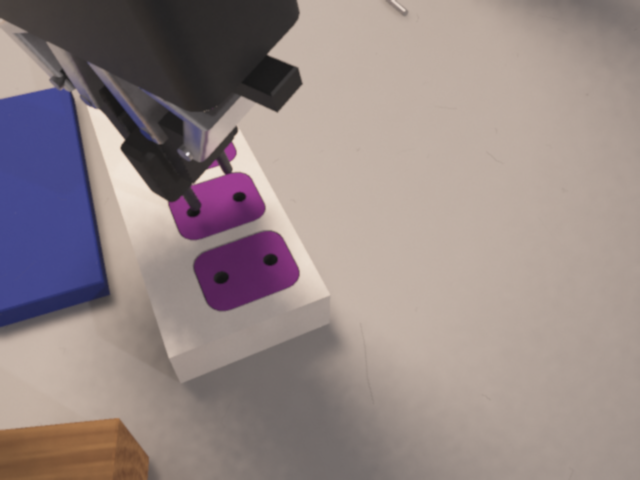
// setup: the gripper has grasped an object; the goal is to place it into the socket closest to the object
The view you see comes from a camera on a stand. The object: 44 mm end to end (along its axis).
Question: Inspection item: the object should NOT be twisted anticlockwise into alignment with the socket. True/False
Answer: True
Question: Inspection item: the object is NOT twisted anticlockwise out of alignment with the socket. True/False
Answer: False
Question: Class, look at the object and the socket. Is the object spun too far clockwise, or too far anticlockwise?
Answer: anticlockwise
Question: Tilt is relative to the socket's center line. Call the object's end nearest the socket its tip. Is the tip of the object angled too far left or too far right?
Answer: Too far right
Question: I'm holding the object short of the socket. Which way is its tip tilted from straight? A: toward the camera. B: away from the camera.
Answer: B
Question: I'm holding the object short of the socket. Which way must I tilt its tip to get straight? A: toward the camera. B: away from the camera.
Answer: A
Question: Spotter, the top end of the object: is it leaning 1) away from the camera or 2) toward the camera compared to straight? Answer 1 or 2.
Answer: 2
